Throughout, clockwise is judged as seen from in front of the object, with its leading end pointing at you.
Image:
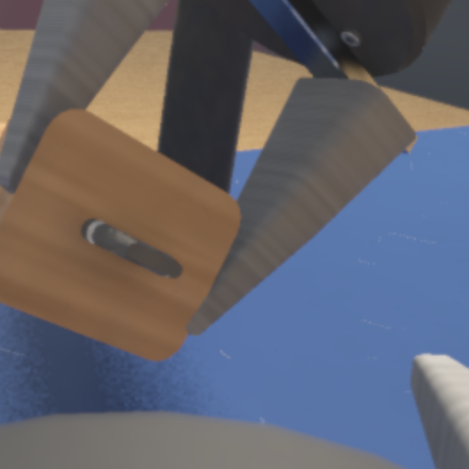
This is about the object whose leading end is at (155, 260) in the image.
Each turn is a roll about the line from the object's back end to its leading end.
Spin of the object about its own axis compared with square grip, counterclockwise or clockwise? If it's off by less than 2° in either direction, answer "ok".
Counterclockwise
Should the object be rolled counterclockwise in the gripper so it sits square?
No
